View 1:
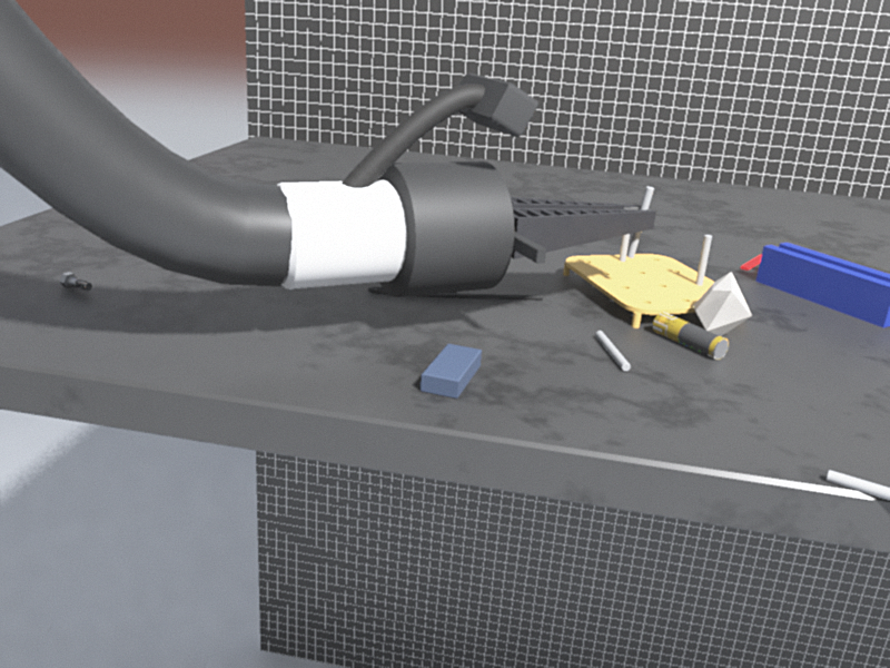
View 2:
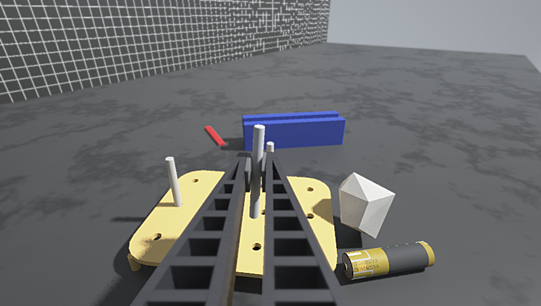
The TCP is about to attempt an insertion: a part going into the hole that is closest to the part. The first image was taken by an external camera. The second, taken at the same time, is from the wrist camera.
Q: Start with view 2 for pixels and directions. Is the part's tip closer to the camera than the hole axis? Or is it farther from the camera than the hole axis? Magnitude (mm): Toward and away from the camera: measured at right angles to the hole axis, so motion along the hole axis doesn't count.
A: 0 mm
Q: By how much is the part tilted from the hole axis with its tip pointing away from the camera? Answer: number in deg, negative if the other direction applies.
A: -5
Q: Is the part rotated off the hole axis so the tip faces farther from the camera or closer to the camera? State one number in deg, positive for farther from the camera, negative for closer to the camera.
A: -5
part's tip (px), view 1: [629, 257]
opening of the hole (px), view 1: [625, 287]
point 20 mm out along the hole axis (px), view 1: [629, 260]
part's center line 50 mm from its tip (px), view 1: [650, 188]
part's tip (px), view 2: [253, 216]
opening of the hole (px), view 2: [256, 246]
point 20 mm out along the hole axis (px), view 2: [255, 220]
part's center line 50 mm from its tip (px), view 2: [259, 127]
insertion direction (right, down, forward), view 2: [0.00, 0.88, 0.47]
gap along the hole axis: 22 mm
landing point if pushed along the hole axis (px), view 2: [255, 246]
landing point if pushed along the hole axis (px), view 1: [625, 286]
